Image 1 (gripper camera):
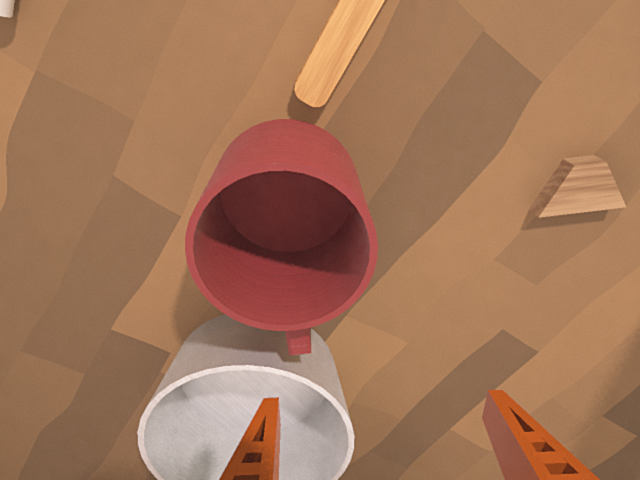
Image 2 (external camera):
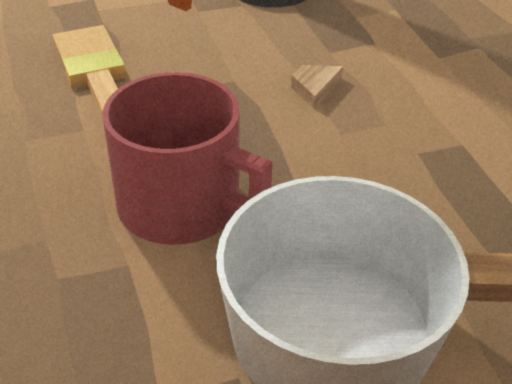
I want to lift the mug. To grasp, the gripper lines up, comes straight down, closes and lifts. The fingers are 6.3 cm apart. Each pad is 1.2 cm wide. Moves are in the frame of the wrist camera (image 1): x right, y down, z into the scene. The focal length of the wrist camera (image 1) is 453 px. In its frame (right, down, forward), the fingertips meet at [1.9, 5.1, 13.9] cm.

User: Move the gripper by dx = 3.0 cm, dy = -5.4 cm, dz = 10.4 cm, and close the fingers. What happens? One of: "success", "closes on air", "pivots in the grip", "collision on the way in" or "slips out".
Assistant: collision on the way in

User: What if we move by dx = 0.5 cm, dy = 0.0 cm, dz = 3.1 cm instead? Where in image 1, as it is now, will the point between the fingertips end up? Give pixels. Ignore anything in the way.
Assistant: [385, 377]

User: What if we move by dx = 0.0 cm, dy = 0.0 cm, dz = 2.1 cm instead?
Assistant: [374, 386]

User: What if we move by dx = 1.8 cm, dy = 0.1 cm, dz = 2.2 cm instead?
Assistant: [425, 388]
